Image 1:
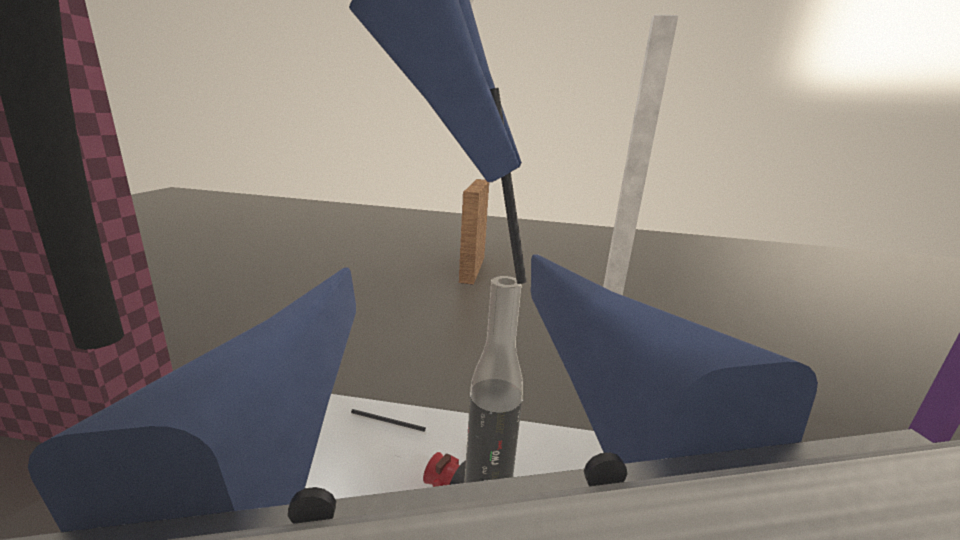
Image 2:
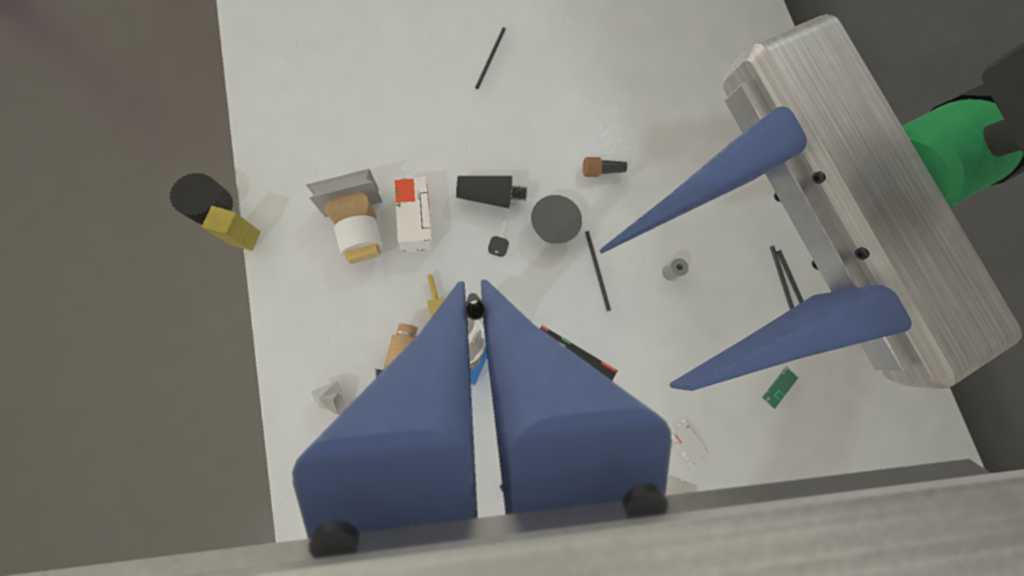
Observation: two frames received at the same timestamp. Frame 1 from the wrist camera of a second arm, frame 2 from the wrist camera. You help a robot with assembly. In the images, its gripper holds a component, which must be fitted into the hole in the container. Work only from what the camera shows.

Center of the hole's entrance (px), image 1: (506, 281)
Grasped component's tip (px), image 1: (521, 282)
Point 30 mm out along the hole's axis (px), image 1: (511, 222)
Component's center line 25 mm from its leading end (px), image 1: (514, 230)
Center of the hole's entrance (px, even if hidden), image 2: (456, 321)
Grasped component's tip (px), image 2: (472, 298)
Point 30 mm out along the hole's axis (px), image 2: (453, 308)
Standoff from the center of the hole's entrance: 4 mm
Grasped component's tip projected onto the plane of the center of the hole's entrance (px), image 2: (472, 300)
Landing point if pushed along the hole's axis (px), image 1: (520, 289)
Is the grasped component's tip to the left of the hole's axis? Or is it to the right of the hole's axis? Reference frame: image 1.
Right
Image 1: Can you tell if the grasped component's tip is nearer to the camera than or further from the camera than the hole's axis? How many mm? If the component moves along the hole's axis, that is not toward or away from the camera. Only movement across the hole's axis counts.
9 mm nearer
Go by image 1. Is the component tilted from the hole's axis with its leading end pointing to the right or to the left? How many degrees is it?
13° right
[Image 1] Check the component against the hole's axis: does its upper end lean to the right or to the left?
Left
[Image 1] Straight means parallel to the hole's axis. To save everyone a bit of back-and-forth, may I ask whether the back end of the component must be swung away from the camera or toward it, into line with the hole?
Toward
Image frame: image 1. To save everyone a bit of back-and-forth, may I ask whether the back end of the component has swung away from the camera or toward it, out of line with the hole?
Away
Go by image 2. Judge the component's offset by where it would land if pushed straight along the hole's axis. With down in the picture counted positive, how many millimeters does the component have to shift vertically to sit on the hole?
9 mm
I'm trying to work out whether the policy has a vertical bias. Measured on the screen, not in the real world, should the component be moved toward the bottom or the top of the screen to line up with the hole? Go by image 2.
Bottom
